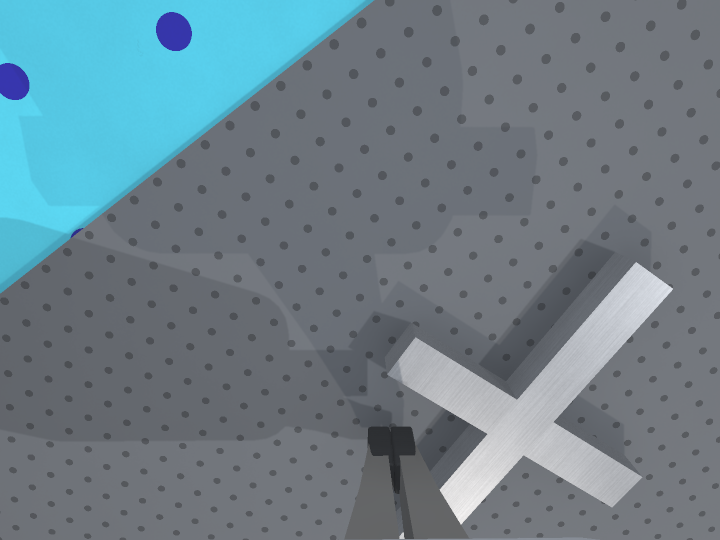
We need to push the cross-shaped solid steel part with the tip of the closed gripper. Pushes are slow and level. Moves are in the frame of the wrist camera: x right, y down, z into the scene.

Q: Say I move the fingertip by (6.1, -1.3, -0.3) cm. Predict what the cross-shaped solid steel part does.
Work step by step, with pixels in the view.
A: The push goes from (389, 440) to (560, 406).
In the view, it goes mostly right.
The center of mass is at (514, 417).
The push's line passes through the center of mass.
Pushing right, through the center of mass, slides it with almost no turn.
Answer: It slides along with almost no turn.
